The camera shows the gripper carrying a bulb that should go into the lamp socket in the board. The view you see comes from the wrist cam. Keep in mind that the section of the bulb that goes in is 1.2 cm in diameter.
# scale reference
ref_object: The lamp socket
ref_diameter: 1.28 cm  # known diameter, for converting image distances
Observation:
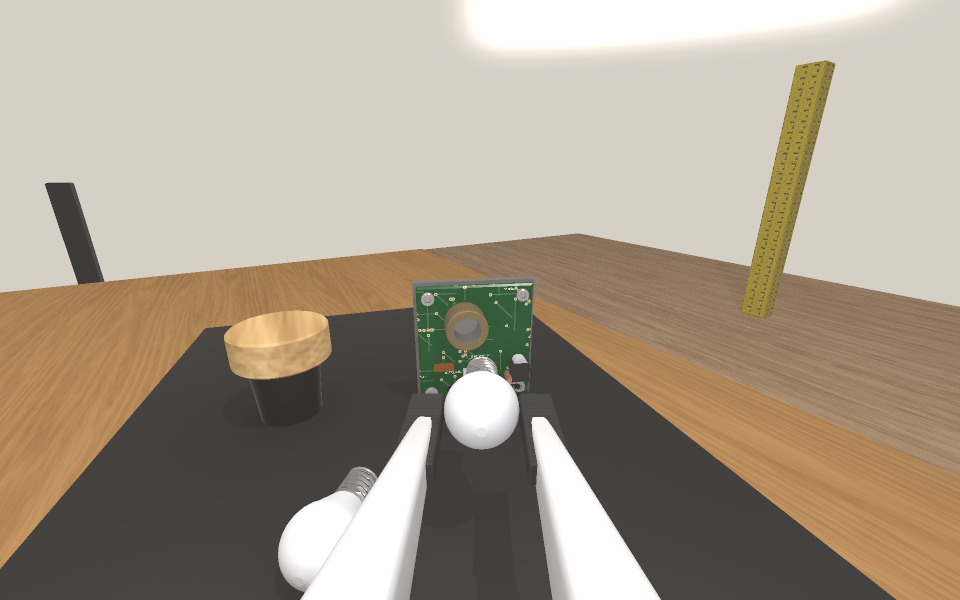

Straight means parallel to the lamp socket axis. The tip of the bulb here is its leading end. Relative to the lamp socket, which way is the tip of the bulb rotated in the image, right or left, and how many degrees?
Right, 9 degrees

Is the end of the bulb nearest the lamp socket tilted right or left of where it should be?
right

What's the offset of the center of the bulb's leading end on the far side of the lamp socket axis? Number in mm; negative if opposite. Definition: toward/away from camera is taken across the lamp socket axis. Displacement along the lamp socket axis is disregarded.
0.6

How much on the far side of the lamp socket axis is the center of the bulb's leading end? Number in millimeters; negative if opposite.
0.6

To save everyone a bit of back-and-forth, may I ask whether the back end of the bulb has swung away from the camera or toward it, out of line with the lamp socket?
Toward

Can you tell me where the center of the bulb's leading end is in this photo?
[481, 369]

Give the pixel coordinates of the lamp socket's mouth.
[467, 331]

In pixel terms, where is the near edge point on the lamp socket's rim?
[463, 319]

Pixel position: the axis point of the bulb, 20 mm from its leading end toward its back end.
[481, 398]

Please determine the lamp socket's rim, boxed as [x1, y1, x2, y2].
[454, 318, 481, 344]

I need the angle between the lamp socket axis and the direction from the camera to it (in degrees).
24

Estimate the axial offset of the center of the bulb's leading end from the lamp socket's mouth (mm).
37.1

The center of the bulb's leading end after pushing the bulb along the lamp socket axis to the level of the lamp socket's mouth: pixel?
[469, 332]

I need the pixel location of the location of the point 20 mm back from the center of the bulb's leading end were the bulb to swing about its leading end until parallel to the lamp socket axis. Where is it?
[491, 398]

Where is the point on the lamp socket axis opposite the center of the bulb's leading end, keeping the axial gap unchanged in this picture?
[479, 369]

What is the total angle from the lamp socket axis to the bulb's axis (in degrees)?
9
